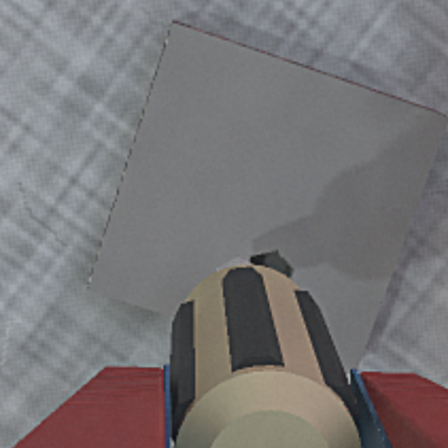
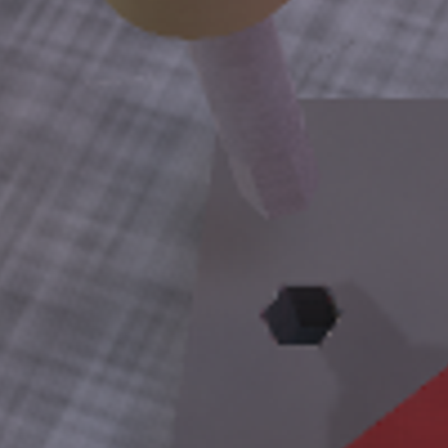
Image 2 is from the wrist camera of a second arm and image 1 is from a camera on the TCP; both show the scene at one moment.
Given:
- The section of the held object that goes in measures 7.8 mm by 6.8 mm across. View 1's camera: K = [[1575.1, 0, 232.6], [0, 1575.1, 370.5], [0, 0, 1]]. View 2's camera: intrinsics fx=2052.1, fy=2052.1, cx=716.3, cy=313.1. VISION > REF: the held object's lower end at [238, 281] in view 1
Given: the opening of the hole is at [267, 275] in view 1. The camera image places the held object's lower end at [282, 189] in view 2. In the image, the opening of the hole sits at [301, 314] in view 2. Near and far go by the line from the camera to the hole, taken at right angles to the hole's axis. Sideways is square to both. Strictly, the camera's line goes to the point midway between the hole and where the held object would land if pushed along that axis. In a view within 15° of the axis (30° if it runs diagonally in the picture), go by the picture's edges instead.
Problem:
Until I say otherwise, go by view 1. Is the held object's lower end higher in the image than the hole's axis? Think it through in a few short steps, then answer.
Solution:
Tip at [238, 281], hole at [267, 275]
Gap along the axis ≈ 14.6 mm
Pushed straight in, it lands at [234, 263]
Its miss has a component of 12.3 px toward the top of the picture
Scale that way ≈ 6.13 px/mm
Offset = 12.3 / 6.13 = 2.0 mm
Final answer: yes
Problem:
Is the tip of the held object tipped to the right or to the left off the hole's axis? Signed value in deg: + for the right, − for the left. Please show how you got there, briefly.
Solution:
Tip at [238, 281]
50 mm back along its center line: [251, 359]
If it were straight, that would be at [256, 362]
The difference has a component of 5.9 px to the left
At about 8.28 px/mm, that's 5.9 / 8.28 = 0.7 mm
Its back end leans asin(0.7 / 50) = 1° that way, so its tip points to the right
Final answer: 1
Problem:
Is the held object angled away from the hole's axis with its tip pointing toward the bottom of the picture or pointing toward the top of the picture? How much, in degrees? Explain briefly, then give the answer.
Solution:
Tip at [238, 281]
50 mm back along its center line: [251, 359]
If it were straight, that would be at [256, 362]
The difference has a component of 3.4 px toward the top of the picture
At about 8.03 px/mm, that's 3.4 / 8.03 = 0.4 mm
Its back end leans asin(0.4 / 50) = 0° that way
Final answer: 0°
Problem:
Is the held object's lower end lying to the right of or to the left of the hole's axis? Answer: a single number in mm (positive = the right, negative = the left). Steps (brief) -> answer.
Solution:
Tip at [238, 281], hole at [267, 275]
Gap along the axis ≈ 14.6 mm
Pushed straight in, it lands at [234, 263]
Its miss has a component of 33.8 px to the left
Scale that way ≈ 6.22 px/mm
Offset = 33.8 / 6.22 = 5.4 mm
Final answer: -5.4
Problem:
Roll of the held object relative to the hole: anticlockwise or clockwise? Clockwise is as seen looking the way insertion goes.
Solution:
anticlockwise
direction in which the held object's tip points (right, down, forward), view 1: [-0.03, -0.24, 0.97]
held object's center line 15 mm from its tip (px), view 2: [252, 99]
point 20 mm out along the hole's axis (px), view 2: [263, 211]
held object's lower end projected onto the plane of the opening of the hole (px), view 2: [308, 265]
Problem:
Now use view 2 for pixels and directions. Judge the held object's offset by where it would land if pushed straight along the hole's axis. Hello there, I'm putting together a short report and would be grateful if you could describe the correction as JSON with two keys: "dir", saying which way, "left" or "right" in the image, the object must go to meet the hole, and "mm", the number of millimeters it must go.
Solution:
{"dir": "left", "mm": 2.3}
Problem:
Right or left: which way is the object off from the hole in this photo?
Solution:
It's off to the right.
